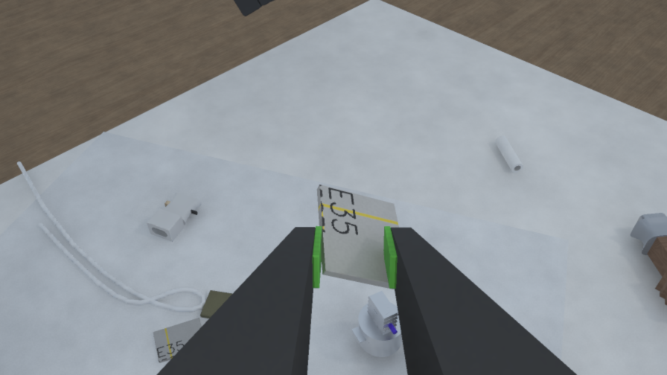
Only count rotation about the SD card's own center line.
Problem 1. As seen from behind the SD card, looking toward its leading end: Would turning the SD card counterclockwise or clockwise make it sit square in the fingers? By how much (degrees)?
Counterclockwise, 22°
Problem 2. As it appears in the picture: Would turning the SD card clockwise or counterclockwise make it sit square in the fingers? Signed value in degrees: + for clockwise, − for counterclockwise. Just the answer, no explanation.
-22
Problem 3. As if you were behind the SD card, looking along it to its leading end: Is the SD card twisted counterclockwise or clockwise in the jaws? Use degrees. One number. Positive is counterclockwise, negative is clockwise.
-22
